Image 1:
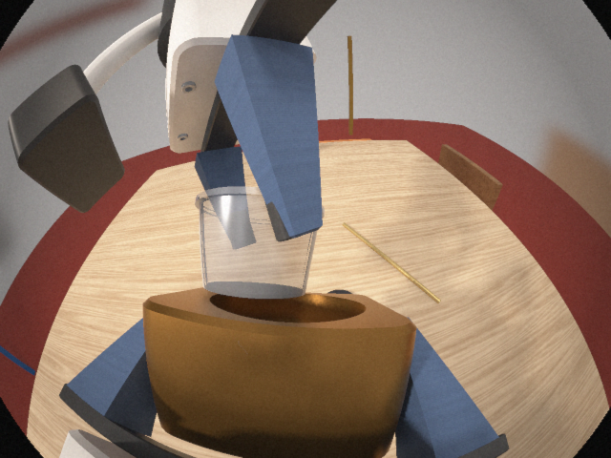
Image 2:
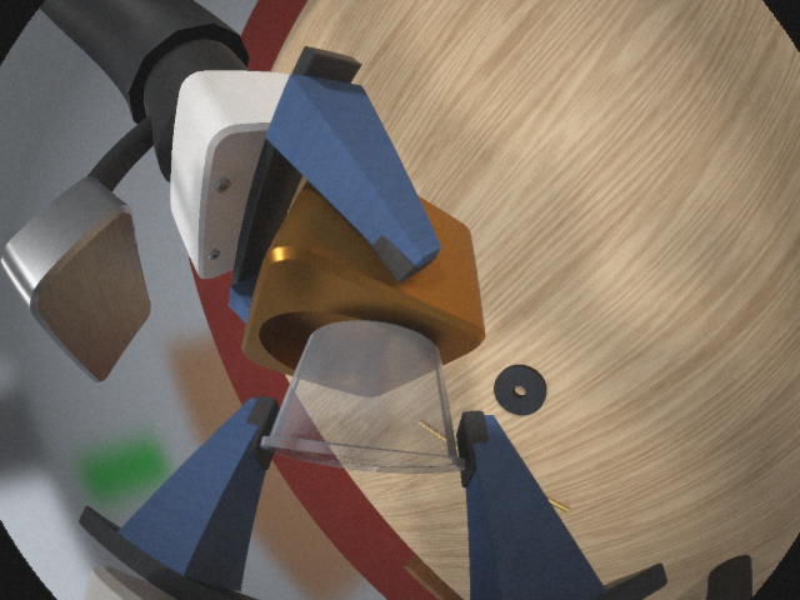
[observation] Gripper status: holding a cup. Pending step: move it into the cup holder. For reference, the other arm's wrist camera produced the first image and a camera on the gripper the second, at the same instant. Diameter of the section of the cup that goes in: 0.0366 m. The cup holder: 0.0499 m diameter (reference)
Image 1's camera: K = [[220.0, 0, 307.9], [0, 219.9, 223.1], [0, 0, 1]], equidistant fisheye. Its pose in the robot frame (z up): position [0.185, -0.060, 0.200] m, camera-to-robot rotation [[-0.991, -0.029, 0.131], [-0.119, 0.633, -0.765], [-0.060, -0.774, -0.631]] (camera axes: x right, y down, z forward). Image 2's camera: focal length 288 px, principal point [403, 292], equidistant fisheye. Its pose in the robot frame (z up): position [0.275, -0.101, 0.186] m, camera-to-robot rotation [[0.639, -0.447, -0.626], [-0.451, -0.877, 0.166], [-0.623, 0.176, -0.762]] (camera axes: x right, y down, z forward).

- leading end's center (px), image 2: [373, 356]
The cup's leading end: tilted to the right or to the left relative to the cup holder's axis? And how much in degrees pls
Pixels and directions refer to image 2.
0 degrees
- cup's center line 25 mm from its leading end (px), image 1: [258, 221]
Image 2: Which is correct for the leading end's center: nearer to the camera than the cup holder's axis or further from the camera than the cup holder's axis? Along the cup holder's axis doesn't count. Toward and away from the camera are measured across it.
nearer
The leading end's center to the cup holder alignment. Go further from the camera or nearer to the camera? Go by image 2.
further
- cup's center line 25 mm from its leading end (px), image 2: [363, 447]
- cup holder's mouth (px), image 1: [287, 302]
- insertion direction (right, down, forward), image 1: [-0.05, 0.98, -0.18]
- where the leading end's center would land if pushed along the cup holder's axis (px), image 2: [374, 349]
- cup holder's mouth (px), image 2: [336, 357]
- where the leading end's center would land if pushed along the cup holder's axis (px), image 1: [254, 296]
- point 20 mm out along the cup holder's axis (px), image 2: [326, 420]
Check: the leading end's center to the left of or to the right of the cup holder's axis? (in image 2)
right
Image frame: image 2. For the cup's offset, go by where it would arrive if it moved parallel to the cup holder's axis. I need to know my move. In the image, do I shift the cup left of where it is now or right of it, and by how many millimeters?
Left of it, 10 mm
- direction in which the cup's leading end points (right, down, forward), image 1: [-0.04, 0.98, -0.18]
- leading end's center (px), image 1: [254, 289]
